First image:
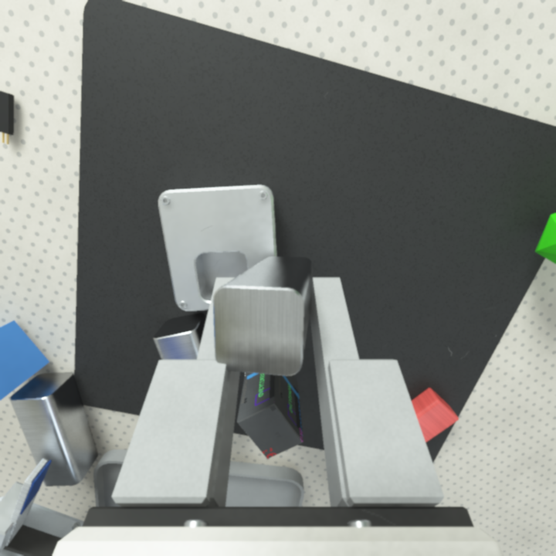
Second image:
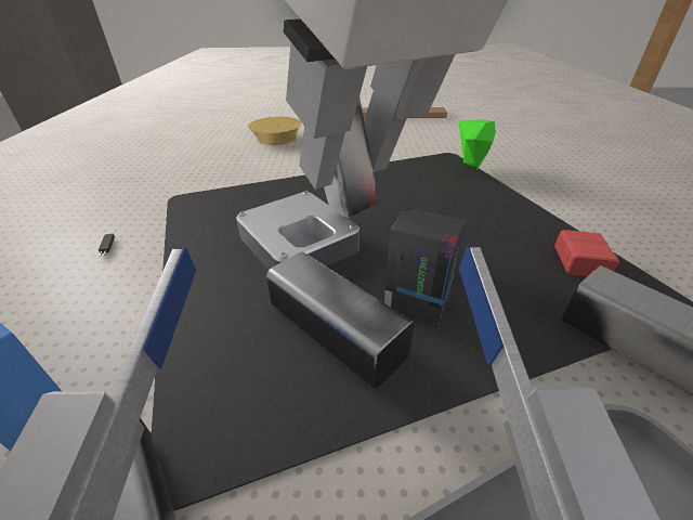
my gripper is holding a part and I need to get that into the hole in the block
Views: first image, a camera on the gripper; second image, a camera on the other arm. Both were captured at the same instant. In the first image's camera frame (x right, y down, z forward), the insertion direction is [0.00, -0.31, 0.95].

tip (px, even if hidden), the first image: (287, 281)
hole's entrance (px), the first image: (222, 277)
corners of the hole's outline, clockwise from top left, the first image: (193, 254), (245, 251), (249, 299), (200, 302)
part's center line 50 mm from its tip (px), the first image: (273, 304)
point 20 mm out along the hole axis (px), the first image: (215, 288)
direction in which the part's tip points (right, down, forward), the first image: [0.15, -0.19, 0.97]
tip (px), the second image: (353, 204)
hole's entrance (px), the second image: (306, 230)
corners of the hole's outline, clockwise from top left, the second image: (275, 228), (313, 214), (337, 233), (298, 249)
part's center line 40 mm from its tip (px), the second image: (341, 151)
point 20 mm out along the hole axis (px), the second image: (304, 205)
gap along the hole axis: 8.1 mm
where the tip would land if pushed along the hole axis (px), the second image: (353, 214)
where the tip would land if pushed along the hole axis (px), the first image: (287, 277)
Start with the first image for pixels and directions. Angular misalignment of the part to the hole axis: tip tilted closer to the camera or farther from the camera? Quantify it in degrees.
farther, 5 degrees
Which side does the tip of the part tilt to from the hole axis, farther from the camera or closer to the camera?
farther
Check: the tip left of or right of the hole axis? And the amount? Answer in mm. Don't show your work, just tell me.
right, 38.4 mm
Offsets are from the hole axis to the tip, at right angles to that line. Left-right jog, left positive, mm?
38.4 mm
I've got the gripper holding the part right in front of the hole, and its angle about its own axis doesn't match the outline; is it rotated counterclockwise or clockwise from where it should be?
It's rotated 3° clockwise from where it should be.
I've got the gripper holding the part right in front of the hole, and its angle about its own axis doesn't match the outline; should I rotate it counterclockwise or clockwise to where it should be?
Rotate it 3° counterclockwise.
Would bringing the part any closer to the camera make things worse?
Yes
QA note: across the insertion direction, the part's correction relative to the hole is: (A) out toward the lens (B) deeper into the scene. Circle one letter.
B
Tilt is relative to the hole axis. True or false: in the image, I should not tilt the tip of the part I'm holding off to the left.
False
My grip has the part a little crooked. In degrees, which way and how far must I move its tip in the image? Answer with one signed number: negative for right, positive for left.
10°
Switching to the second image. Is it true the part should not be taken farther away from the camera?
Yes
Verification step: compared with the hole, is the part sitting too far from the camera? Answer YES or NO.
YES
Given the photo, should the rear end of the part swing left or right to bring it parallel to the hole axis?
right
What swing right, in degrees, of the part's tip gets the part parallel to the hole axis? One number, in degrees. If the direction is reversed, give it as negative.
-11
